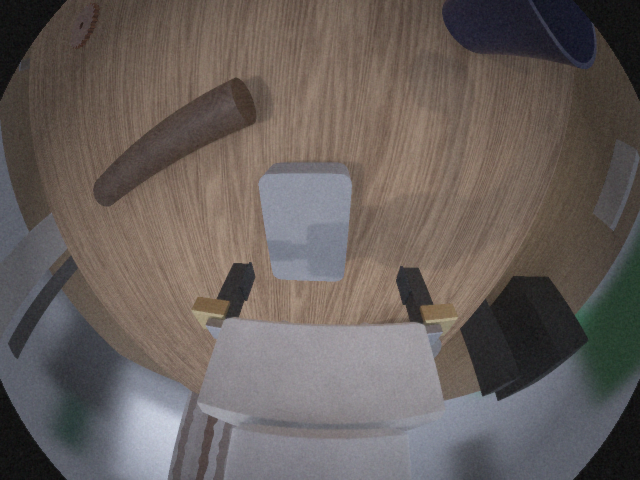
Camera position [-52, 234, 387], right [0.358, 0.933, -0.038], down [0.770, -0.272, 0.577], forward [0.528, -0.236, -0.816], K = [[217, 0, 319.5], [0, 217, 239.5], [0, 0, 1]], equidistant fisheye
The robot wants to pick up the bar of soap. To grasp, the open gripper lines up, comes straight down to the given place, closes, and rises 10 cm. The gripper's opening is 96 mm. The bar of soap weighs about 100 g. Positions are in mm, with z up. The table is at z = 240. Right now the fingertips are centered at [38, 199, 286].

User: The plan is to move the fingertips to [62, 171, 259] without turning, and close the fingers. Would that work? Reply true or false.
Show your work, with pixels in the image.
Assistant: Open fingertips: [250, 274] and [362, 277]
Their height above the table: 19 mm
Way in: clear.
The fingers overlap it by 7 mm from their tips.
They only catch its edge, so the first finger pushes it aside.
Answer: false

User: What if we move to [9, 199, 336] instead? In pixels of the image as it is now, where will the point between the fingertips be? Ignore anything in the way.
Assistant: [298, 307]

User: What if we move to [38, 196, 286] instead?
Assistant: [321, 273]
